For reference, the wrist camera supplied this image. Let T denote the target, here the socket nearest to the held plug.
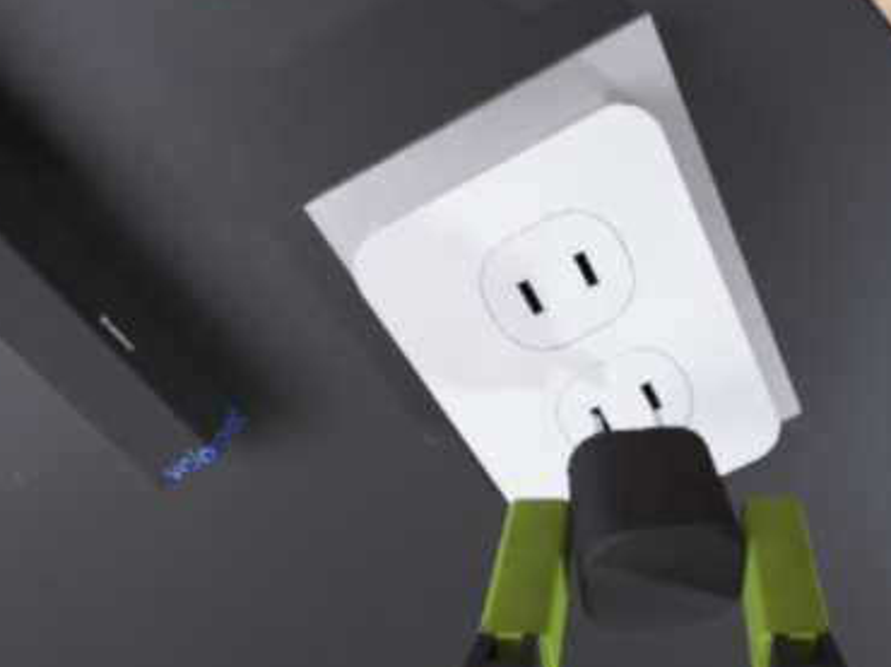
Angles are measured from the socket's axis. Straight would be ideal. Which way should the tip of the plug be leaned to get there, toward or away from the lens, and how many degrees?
Away from the lens, 4°
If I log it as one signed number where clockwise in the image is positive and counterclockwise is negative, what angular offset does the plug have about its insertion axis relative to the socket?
24°
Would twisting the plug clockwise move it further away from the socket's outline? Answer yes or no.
Yes
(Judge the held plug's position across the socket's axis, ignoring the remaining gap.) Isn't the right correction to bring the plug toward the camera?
No
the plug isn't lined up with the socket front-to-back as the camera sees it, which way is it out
forward, toward the camera
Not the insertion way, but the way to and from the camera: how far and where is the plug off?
2.0 mm too close to the camera
